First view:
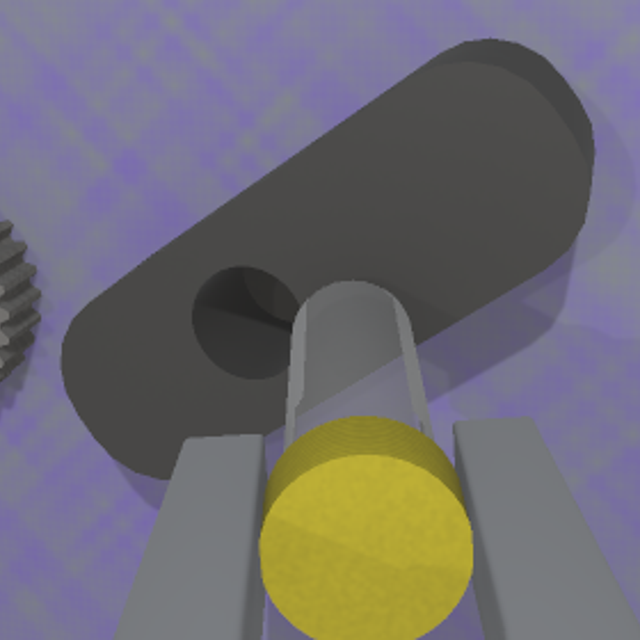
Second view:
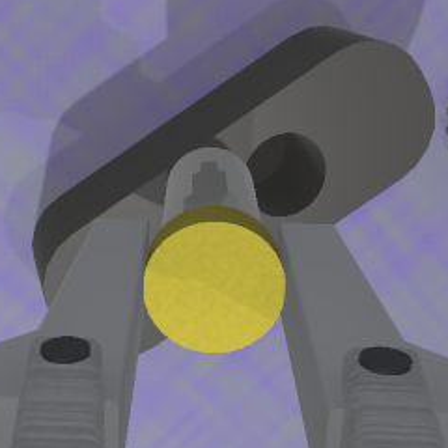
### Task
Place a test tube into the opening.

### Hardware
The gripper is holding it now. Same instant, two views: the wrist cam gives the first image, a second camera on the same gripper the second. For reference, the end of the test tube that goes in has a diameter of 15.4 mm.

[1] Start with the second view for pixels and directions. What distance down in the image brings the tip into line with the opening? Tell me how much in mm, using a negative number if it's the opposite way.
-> -0.4
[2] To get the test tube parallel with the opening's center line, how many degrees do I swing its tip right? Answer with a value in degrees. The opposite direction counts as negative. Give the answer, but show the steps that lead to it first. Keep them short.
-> Tip at x=209, y=187
30 mm back along its center line: x=212, y=245
If it were straight, that would be at x=266, y=246
The difference has a component of 52.5 px left
At about 6.5 px/mm, that's 52.5 / 6.5 = 8.1 mm
Its tail end leans asin(8.1 / 30) = 16° that way, so its tip points right
Answer: -16
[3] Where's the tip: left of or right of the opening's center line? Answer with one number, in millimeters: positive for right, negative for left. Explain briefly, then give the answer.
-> Tip at x=209, y=187, opening at x=284, y=175
Gap along the axis ≈ 3.3 mm
Pushed straight in, it lands at x=204, y=182
Its miss has a component of 80.1 px left
Scale that way ≈ 5.19 px/mm
Offset = 80.1 / 5.19 = 15.4 mm
Answer: -15.4
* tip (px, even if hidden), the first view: x=351, y=334
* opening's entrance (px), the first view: x=247, y=323
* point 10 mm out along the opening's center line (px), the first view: x=221, y=353
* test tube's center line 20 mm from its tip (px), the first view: x=356, y=407
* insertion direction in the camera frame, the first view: [0.26, -0.18, 0.95]
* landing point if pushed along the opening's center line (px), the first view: x=357, y=324
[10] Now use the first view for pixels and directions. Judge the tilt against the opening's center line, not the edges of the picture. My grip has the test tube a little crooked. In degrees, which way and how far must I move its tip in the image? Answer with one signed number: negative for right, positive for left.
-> -16°
